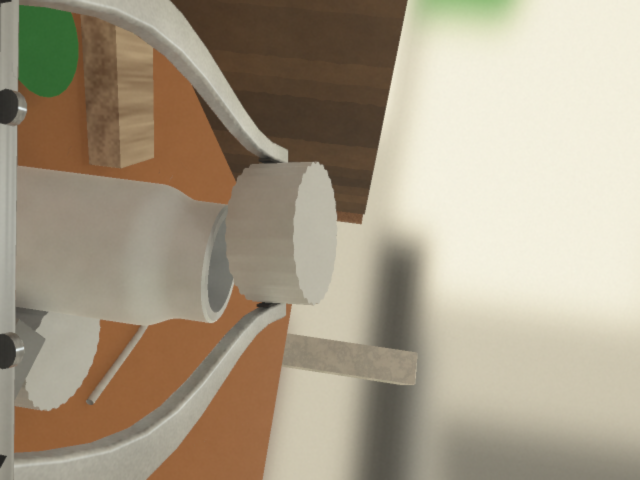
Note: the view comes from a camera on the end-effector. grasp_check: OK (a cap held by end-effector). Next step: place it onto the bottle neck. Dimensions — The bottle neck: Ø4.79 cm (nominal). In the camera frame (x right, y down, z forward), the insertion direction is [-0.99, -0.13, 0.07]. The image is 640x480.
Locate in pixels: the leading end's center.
(259, 232)
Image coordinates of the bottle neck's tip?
(224, 263)
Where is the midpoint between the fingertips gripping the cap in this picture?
(282, 233)
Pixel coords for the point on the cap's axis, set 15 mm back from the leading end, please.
(294, 233)
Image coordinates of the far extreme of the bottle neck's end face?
(237, 263)
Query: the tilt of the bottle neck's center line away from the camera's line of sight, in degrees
75
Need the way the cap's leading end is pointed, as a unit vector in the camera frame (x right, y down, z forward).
[-0.95, -0.01, 0.30]
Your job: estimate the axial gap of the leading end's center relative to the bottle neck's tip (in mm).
12.8
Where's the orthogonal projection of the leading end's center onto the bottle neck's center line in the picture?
(255, 268)
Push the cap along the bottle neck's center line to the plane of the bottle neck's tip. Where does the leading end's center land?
(228, 228)
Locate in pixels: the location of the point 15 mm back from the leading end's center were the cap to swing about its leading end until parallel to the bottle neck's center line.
(296, 237)
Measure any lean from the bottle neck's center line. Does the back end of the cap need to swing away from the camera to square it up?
Yes
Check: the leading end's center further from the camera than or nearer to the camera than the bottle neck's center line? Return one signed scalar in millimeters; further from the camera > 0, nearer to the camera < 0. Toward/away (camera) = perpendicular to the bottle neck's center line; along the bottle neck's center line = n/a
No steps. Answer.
-2.0
